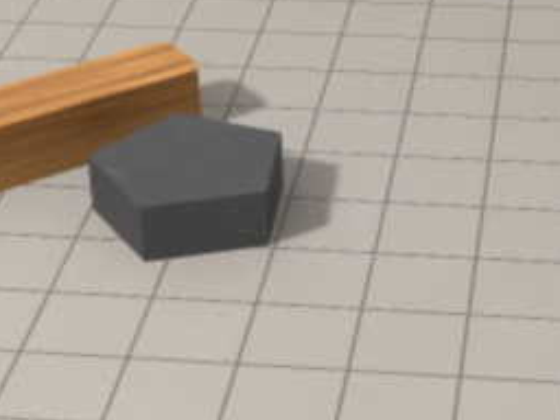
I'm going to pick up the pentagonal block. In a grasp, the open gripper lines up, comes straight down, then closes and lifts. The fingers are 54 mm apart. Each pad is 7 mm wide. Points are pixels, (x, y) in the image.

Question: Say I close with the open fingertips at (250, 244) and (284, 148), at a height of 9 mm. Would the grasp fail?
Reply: No.
